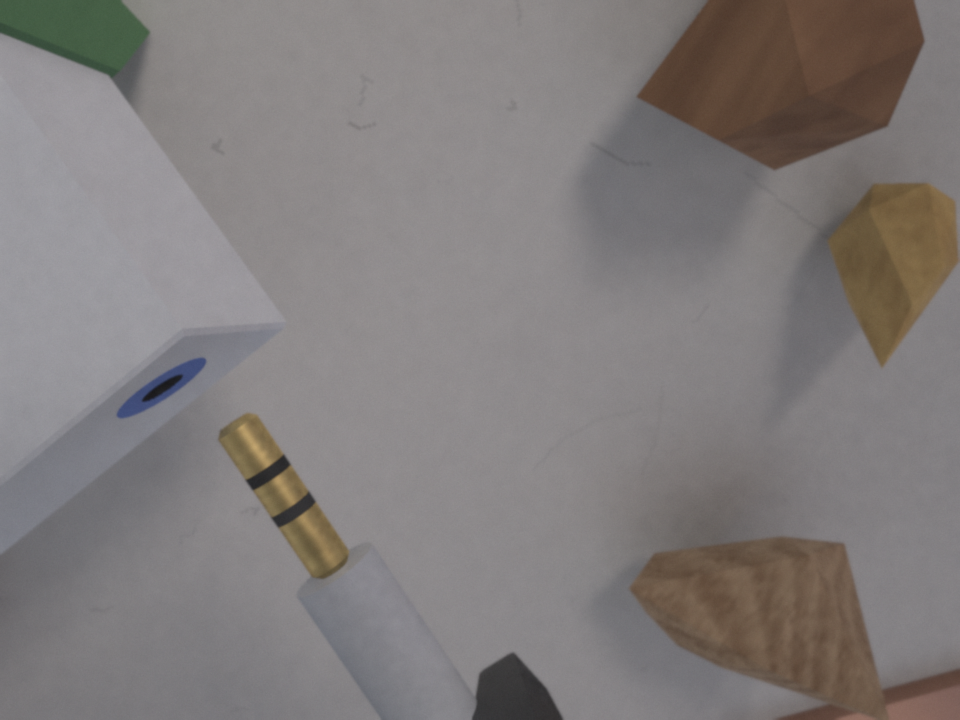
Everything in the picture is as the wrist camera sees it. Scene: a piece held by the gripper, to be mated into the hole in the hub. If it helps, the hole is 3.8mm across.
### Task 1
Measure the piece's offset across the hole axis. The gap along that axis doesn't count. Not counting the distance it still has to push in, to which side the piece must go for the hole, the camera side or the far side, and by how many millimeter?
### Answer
To the far side, 3.3 mm.

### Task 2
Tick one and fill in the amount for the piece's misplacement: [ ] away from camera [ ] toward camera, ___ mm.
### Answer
Toward camera, 3.3 mm

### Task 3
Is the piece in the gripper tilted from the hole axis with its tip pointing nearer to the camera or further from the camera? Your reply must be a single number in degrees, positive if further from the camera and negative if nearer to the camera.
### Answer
-11

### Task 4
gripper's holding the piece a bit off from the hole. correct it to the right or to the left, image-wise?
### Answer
to the left

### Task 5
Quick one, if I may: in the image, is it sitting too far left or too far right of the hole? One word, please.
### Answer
right
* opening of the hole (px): (162, 387)
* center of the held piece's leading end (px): (233, 421)
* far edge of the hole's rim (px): (165, 391)
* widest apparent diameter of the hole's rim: 49 px
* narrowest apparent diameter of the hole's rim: 10 px
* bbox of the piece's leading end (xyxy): [219, 412, 247, 430]
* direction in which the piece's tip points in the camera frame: [-0.53, -0.84, -0.12]
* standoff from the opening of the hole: 6.0 mm
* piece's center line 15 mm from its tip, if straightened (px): (347, 581)
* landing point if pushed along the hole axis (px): (189, 359)
